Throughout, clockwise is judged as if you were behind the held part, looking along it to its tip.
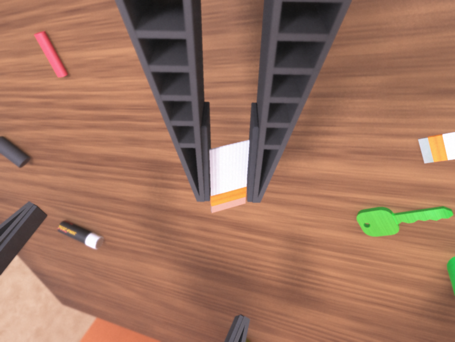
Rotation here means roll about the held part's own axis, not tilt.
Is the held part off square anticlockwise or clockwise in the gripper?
Anticlockwise

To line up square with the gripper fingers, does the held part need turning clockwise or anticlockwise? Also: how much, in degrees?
Clockwise, 22°
